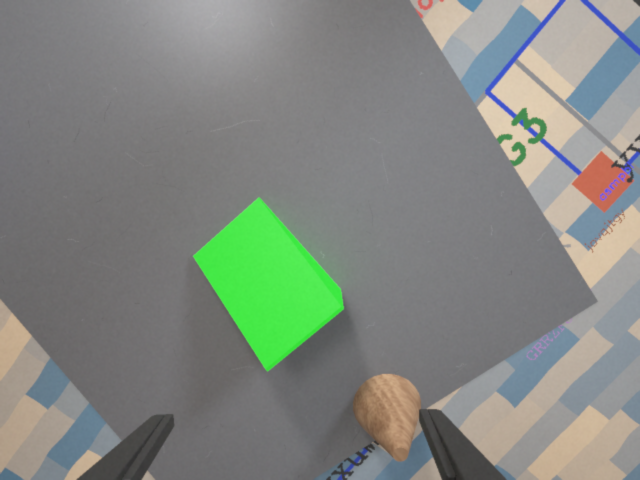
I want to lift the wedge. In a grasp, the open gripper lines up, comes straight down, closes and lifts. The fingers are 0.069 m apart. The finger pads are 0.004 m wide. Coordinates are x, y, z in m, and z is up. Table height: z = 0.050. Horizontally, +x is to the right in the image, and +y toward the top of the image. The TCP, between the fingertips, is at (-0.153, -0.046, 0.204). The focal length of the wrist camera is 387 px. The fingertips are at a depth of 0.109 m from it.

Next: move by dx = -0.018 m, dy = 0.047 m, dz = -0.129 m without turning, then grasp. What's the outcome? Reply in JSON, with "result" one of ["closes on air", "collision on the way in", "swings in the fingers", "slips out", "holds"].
{"result": "closes on air"}

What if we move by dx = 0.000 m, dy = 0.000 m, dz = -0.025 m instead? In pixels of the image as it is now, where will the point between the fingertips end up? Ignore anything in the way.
(300, 372)

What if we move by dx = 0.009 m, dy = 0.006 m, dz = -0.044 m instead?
(327, 333)

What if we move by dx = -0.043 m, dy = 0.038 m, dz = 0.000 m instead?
(135, 284)

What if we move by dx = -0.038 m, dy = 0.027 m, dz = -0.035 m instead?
(196, 289)
